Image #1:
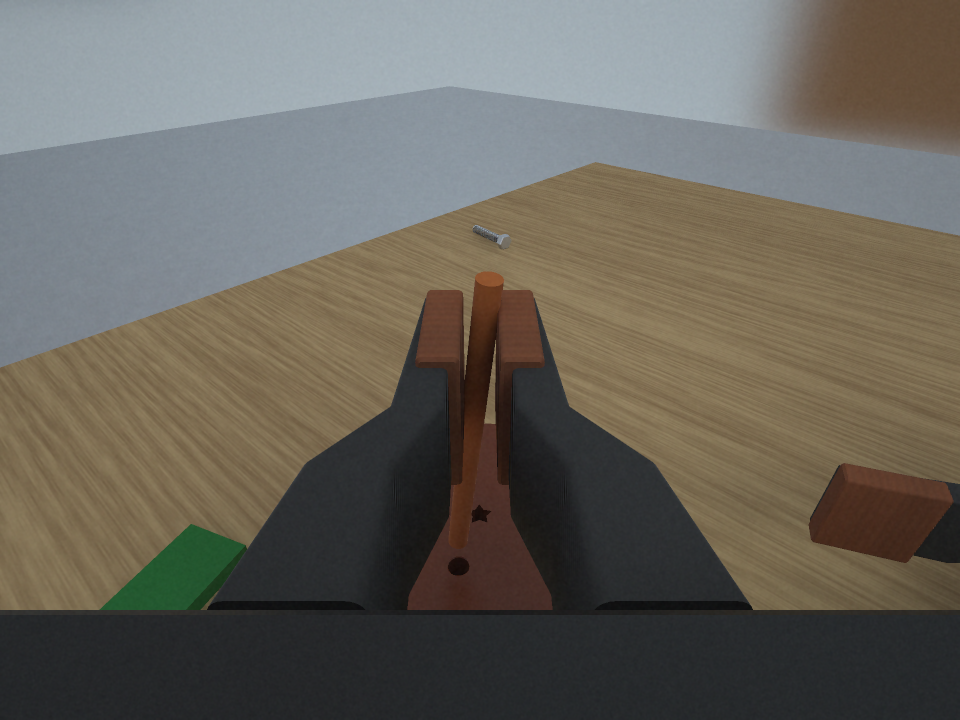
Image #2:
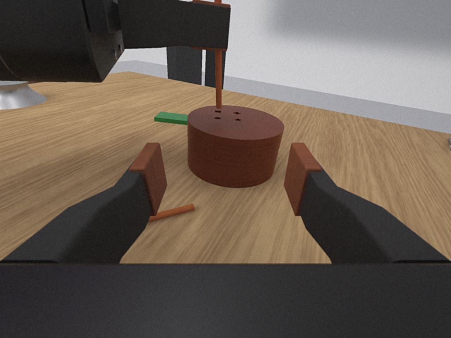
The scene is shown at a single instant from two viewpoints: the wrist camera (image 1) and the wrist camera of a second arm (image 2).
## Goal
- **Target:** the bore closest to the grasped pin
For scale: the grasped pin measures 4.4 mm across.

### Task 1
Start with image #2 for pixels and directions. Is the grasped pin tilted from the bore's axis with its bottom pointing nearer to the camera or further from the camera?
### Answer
Further
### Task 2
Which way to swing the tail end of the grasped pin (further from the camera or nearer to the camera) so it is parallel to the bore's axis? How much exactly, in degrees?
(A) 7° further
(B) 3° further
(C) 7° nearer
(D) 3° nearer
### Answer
A
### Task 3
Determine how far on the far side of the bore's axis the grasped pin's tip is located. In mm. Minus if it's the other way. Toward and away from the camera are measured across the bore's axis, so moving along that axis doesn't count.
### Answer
0.1
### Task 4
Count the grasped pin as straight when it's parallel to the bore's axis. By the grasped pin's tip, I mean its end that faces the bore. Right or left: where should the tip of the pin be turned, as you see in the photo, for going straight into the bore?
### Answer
left
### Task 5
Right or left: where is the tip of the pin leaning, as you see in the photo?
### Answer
right
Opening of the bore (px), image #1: (458, 565)
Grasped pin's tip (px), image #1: (458, 540)
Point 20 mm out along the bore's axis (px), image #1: (456, 505)
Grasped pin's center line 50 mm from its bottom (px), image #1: (478, 373)
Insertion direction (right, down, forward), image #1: [0.00, 0.84, 0.54]
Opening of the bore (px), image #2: (217, 118)
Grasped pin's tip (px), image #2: (218, 107)
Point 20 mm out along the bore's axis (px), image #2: (219, 92)
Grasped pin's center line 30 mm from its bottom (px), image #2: (218, 66)
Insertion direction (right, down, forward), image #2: [-0.09, 0.84, 0.53]
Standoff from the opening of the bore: 8.3 mm
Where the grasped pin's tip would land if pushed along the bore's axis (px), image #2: (218, 118)
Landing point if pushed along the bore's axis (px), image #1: (458, 564)
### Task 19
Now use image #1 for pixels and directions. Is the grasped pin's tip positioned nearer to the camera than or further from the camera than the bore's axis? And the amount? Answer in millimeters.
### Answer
Further, 0.5 mm
